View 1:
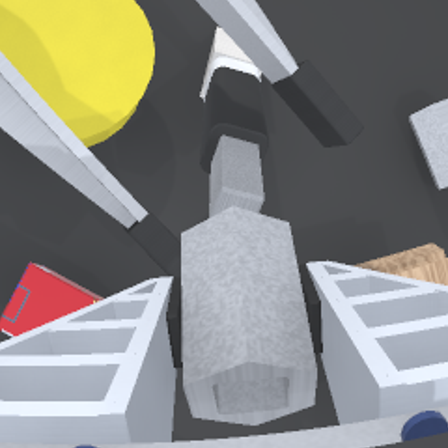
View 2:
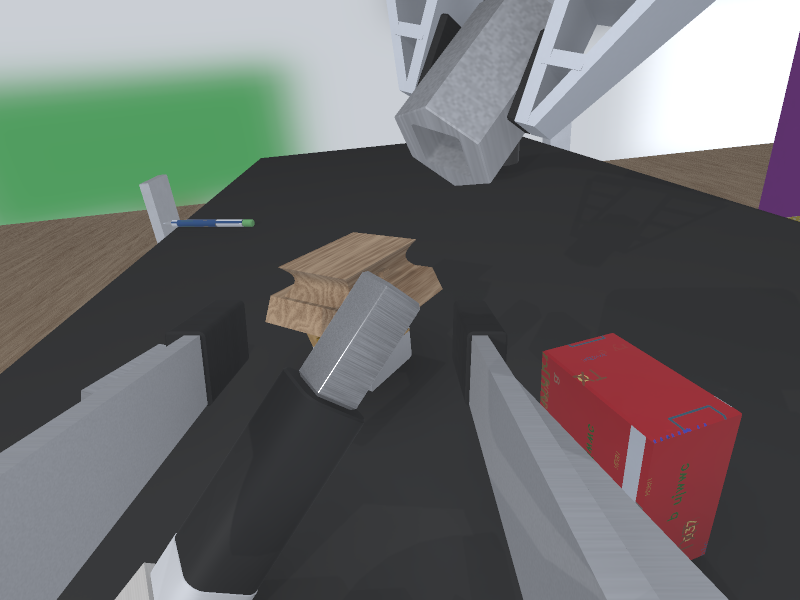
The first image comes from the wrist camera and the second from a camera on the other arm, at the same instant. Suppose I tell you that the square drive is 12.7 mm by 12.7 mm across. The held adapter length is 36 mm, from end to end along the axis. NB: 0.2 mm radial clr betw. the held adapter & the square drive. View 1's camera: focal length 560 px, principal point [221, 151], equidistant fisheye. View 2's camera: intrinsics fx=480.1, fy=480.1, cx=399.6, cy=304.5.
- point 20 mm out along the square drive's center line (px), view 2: [436, 219]

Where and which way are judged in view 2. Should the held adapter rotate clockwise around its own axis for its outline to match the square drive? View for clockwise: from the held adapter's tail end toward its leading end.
yes

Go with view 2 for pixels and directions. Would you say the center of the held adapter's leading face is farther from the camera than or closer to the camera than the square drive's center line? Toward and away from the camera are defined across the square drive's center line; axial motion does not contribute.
closer

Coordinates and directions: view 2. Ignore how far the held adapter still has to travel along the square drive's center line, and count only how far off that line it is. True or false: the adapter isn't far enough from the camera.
True

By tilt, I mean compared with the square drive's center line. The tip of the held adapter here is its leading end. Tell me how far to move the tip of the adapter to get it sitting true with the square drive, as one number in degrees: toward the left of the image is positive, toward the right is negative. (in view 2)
-2°

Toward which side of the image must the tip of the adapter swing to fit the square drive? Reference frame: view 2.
Right
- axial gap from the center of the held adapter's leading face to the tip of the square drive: 3.13 cm
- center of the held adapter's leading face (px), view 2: [441, 151]
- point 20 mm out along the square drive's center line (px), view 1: [238, 259]
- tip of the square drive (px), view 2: [393, 287]
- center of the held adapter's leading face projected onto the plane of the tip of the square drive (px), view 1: [234, 171]
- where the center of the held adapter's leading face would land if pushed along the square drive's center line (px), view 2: [366, 267]
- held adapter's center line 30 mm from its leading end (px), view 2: [511, 54]
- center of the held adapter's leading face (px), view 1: [237, 247]
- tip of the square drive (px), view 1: [236, 211]

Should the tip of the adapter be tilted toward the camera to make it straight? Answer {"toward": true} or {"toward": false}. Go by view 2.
{"toward": false}

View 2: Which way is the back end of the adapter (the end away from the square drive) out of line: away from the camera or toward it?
Away from the camera
